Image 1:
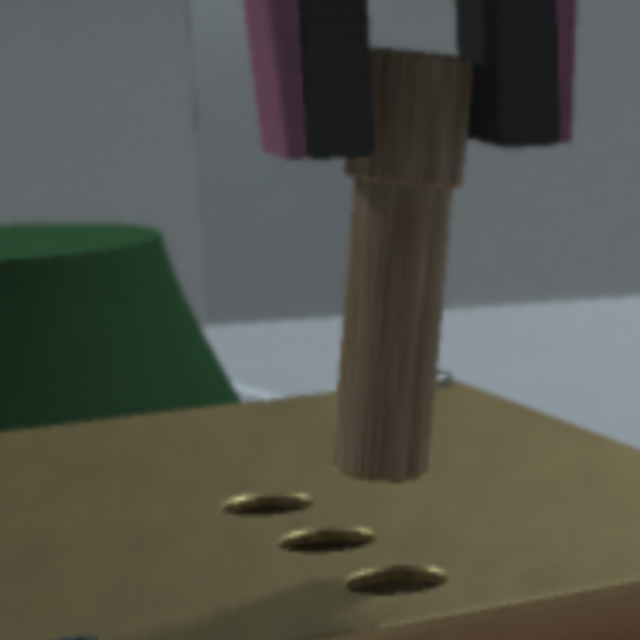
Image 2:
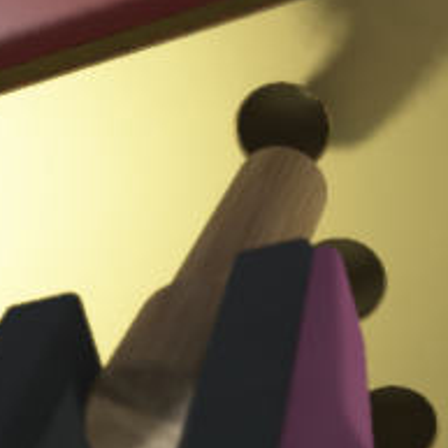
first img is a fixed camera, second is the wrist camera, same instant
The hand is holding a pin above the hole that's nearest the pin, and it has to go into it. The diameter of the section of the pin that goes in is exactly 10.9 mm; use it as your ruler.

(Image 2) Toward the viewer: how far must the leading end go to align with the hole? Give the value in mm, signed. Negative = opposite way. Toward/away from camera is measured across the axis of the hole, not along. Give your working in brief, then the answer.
Image 2: leading end at [283, 186], hole at [282, 128]
Image 1: leading end at [379, 475], hole at [395, 579]
Let g be the gap along the axis, d the offset away from image 2's camera, and s the offset to the right in image 2
s ≈ 1.6 mm
In image 2 it looks 6.4 mm out along the axis: 0.35 g + 0.94 d - 0.01 s = 6.4
In image 1 it looks 11.9 mm out along the axis: 0.96 g + 0.27 d + 0.05 s = 11.9
Solving: g = 11.6 mm, d = 2.5 mm
So: +2.5

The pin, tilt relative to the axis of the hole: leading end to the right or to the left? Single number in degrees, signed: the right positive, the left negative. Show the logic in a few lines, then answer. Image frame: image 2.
Leading end at [283, 186]
30 mm back along its center line: [213, 322]
If it were straight, that would be at [256, 309]
The difference has a component of 38.8 px to the left
At about 10.55 px/mm, that's 38.8 / 10.55 = 3.7 mm
Its tail end leans asin(3.7 / 30) = 7° that way, so its leading end points to the right
So: +7

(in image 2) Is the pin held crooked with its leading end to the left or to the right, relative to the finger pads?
Right

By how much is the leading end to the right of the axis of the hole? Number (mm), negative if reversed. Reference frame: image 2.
+1.6

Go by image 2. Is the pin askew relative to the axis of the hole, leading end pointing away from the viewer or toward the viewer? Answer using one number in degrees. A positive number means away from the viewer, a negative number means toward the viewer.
-5

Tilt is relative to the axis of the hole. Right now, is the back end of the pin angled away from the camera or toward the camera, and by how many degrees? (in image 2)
Away from the camera, 5 degrees
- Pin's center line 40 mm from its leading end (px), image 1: [408, 120]
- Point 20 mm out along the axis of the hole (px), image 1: [386, 407]
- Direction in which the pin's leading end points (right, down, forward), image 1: [-0.10, 0.99, 0.14]
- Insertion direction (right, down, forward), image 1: [0.02, 0.98, 0.22]
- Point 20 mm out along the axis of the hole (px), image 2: [267, 192]
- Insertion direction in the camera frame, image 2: [0.00, -0.22, 0.98]
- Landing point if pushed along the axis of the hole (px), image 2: [291, 150]
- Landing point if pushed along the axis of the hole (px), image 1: [385, 574]

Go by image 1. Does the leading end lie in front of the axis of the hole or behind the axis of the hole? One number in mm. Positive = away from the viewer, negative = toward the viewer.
+2.8
